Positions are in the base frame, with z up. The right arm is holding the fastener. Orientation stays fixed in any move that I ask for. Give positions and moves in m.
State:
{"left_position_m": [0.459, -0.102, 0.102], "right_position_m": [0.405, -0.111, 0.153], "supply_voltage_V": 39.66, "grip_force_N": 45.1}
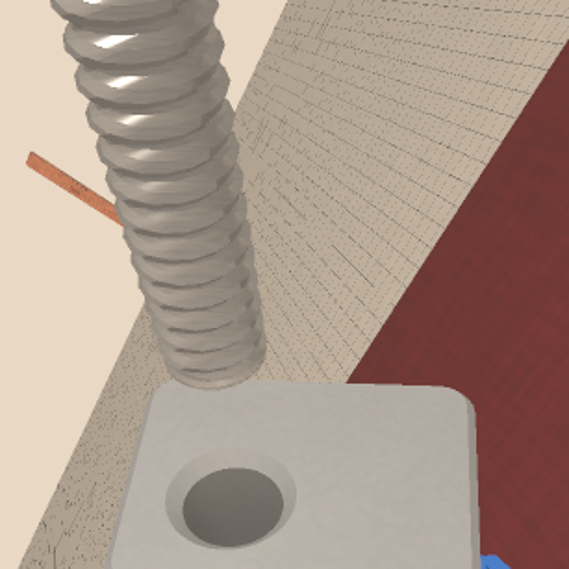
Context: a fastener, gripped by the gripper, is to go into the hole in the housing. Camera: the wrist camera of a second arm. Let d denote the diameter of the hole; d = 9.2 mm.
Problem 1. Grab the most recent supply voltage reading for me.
39.66 V
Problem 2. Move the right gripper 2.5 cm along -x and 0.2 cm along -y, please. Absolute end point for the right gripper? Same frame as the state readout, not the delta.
[0.380, -0.113, 0.153]
